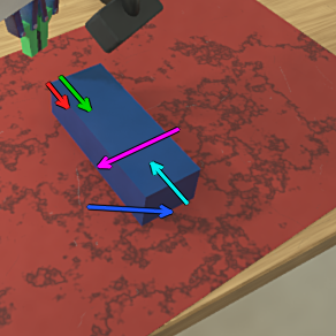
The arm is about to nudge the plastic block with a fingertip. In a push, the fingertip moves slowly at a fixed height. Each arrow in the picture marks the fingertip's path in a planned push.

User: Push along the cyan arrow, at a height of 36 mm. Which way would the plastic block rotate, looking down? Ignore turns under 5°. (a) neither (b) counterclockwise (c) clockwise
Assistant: a
